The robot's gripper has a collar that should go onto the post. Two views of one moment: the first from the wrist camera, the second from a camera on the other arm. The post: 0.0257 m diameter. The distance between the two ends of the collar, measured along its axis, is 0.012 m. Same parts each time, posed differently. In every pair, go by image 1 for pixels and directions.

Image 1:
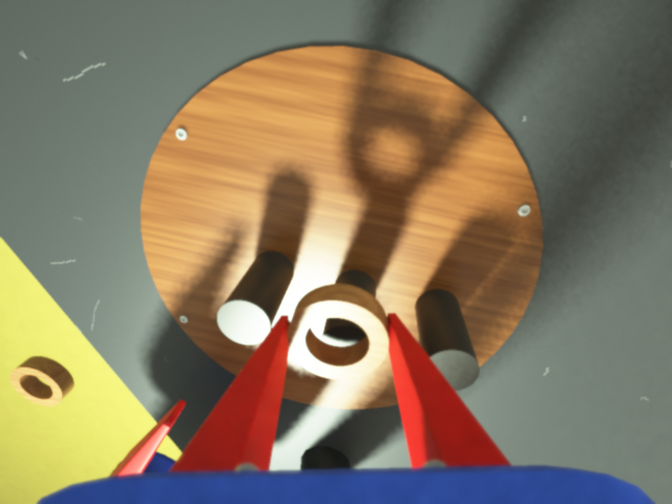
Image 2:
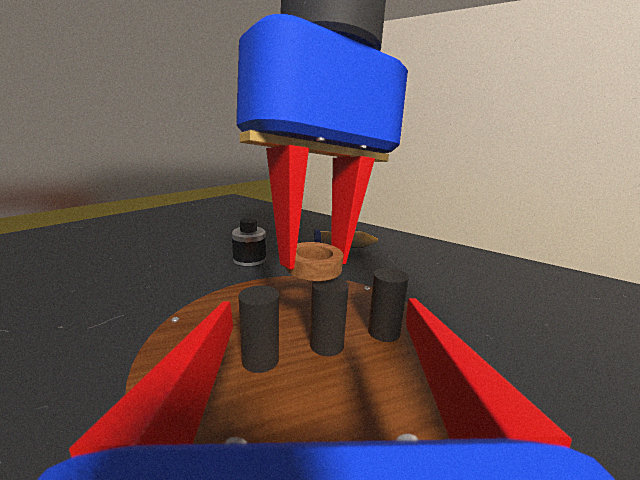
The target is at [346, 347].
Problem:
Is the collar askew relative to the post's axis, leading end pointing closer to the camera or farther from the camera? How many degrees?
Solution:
closer, 2°

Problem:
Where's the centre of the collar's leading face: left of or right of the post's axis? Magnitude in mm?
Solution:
left, 4.8 mm
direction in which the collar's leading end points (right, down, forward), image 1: [0.09, -0.47, 0.88]

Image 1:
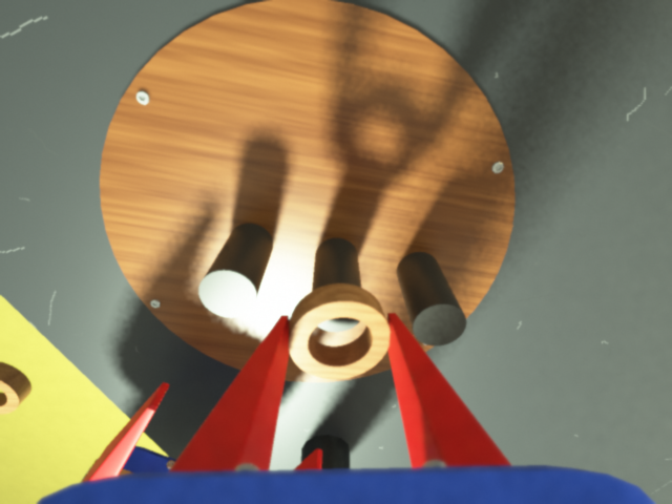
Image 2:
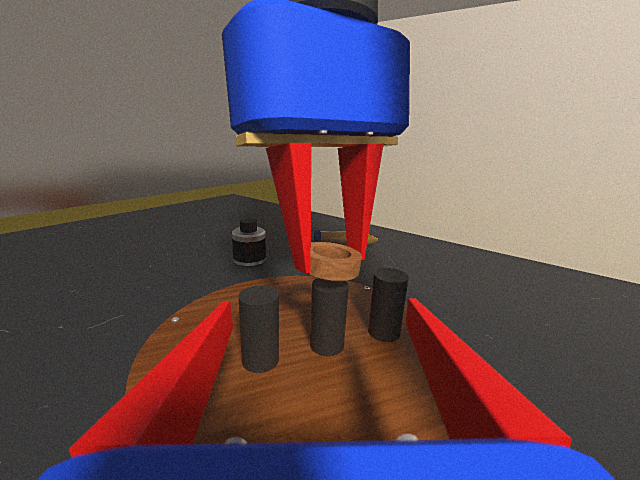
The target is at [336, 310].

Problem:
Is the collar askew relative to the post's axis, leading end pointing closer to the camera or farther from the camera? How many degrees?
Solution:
0°

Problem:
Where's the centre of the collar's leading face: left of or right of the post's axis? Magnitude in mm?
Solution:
0.0 mm
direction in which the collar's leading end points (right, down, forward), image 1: [-0.12, -0.47, 0.88]

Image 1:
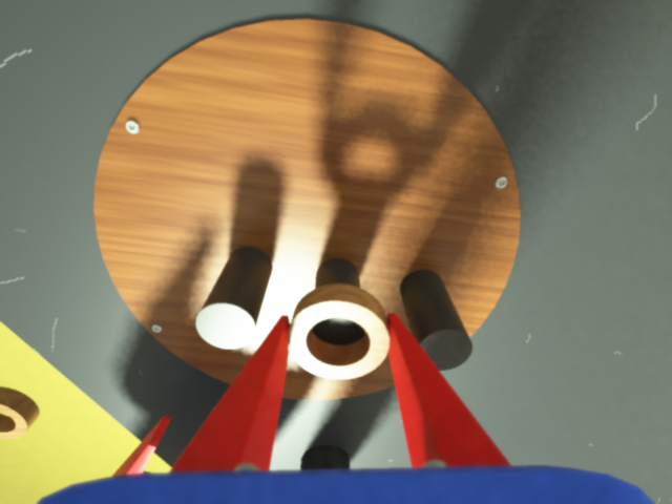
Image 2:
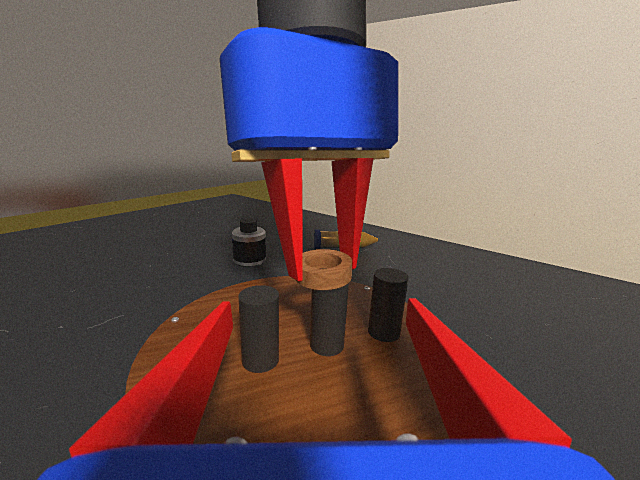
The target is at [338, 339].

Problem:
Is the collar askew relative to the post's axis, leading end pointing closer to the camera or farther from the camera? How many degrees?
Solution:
0°

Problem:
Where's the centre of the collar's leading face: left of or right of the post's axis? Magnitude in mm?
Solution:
right, 0.6 mm
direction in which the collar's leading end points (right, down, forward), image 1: [0.05, -0.47, 0.88]
